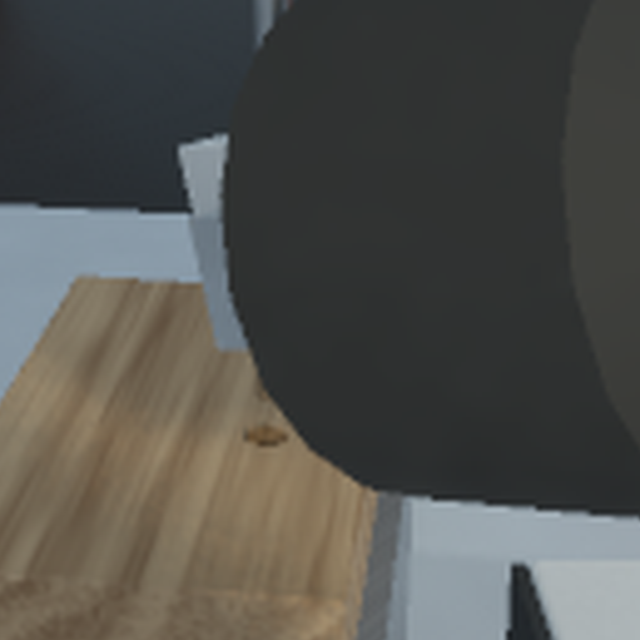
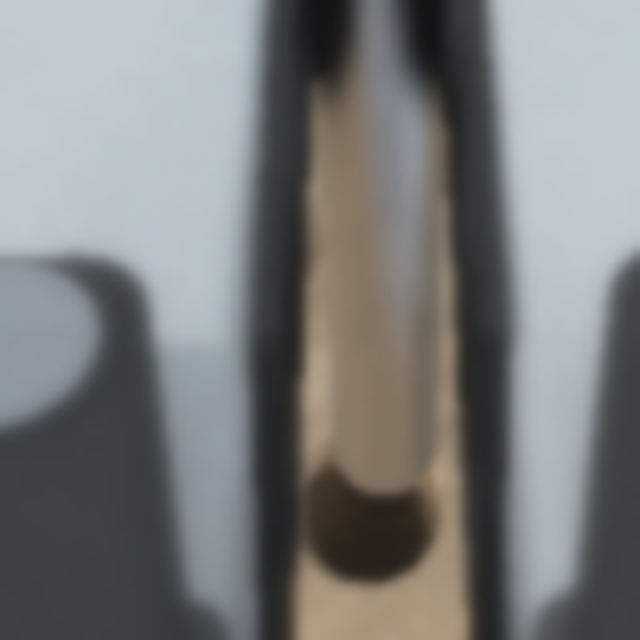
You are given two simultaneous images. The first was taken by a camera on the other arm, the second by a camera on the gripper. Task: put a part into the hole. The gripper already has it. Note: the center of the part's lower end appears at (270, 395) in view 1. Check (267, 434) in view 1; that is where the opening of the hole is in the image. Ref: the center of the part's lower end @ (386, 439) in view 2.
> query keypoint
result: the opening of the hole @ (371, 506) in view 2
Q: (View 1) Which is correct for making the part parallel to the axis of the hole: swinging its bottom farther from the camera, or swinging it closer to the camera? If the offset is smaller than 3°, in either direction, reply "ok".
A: ok
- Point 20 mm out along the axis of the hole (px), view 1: (268, 309)
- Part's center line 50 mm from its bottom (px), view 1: (272, 61)
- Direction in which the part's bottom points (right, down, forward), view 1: [-0.01, 0.92, 0.39]
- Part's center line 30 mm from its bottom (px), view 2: (378, 22)
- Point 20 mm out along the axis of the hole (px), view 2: (368, 269)
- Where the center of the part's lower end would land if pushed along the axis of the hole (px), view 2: (386, 506)
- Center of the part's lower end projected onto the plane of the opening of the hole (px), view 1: (270, 432)
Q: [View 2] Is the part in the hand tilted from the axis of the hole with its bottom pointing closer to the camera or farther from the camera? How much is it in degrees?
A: 0°
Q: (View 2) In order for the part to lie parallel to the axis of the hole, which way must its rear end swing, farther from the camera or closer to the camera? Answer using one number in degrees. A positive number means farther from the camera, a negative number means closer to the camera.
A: 0
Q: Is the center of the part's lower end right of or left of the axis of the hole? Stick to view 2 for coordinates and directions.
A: Right
